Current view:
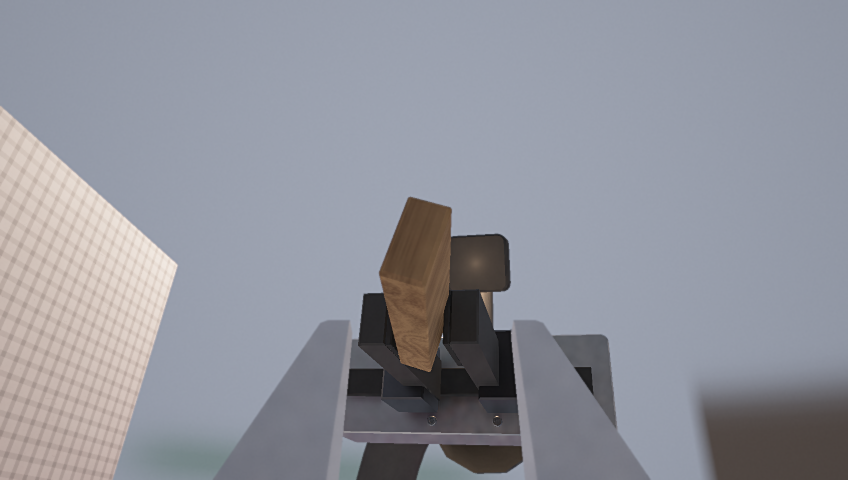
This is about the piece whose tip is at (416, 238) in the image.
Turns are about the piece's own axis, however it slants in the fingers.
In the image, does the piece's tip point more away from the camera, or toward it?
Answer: Toward

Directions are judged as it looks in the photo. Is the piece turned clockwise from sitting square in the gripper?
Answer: Yes

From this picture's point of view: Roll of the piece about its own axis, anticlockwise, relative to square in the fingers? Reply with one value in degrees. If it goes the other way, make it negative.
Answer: -15

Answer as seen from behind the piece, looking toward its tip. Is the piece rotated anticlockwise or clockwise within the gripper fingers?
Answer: Anticlockwise

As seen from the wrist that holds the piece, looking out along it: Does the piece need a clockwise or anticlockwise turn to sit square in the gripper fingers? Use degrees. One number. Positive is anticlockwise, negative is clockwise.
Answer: -15
